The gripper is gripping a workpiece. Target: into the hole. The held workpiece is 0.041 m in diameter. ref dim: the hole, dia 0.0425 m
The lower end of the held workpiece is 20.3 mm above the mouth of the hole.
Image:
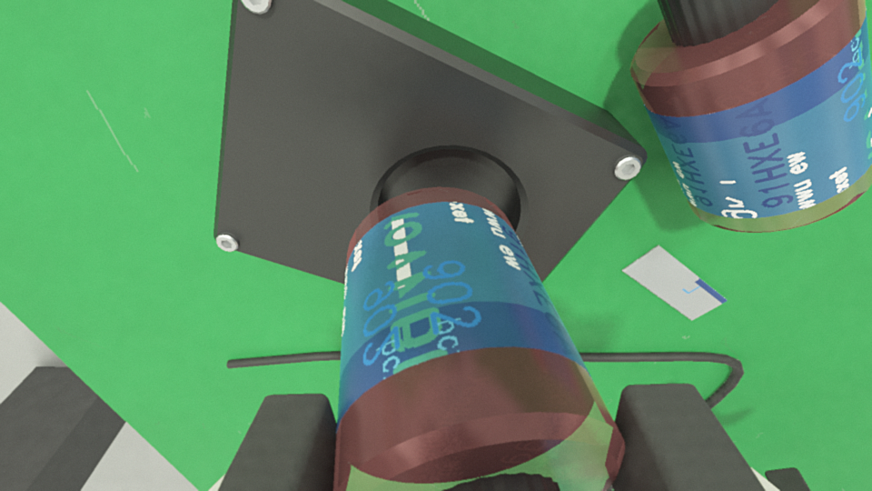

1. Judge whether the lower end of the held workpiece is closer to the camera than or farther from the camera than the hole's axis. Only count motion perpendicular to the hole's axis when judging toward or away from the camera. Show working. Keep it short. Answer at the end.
Leading end at x=432, y=256, hole at x=448, y=219
Gap along the axis ≈ 20.3 mm
Pushed straight in, it lands at x=434, y=210
Its miss has a component of 9.1 px closer to the camera
Scale that way ≈ 2.85 px/mm
Offset = 9.1 / 2.85 = 3.2 mm
=> closer
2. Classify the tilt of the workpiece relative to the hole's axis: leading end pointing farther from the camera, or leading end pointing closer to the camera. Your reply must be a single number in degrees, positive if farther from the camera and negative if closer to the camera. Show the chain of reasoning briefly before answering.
If it were straight, the workpiece would be seen about 41° from end-on
It's seen about 40° from end-on
Its rear end leans 41 - 40 = 1° closer to the camera, so its leading end points farther from the camera
=> +1
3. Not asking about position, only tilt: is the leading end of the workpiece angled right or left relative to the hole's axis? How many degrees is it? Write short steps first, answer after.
Leading end at x=432, y=256
30 mm back along its center line: x=454, y=359
If it were straight, that would be at x=427, y=361
The difference has a component of 27.0 px right
At about 5.4 px/mm, that's 27.0 / 5.4 = 5.0 mm
Its rear end leans asin(5.0 / 30) = 10° that way, so its leading end points left
=> left, 10 deg
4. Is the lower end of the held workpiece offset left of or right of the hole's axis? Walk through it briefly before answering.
Leading end at x=432, y=256, hole at x=448, y=219
Gap along the axis ≈ 20.3 mm
Pushed straight in, it lands at x=434, y=210
Its miss has a component of 14.8 px left
Scale that way ≈ 3.44 px/mm
Offset = 14.8 / 3.44 = 4.3 mm
=> left
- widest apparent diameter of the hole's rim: 145 px
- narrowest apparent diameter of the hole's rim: 120 px
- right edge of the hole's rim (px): x=521, y=221
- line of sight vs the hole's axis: 35 deg
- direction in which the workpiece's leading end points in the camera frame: [-0.15, -0.61, 0.78]
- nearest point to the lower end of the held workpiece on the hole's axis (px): x=449, y=266
